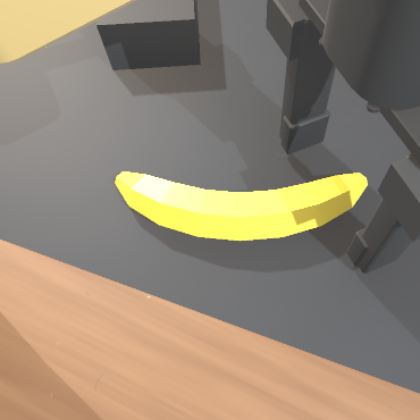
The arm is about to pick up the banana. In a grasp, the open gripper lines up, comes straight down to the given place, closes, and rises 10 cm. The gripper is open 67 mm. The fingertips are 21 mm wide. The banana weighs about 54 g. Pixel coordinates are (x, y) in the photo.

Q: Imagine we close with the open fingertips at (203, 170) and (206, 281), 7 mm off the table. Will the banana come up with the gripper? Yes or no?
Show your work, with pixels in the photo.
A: Way in: clear.
The fingers overlap it by 17 mm from their tips.
Width at the pads: 32 mm
Once gripped, the pads press on it head-on.
Weight: about 54 g
Center of mass: (240, 206), 20 mm horizontally from the middle of where it's gripped
The pads can hold that.
Answer: Yes
